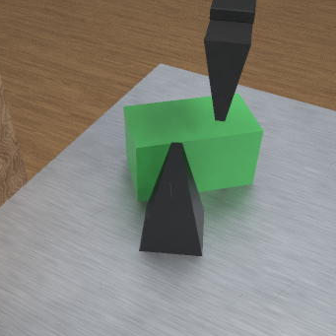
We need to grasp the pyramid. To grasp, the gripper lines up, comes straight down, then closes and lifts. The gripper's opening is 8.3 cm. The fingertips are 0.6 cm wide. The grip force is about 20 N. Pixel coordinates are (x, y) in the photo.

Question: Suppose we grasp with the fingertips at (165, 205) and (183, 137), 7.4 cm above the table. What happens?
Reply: It's held firmly, and lifts cleanly.
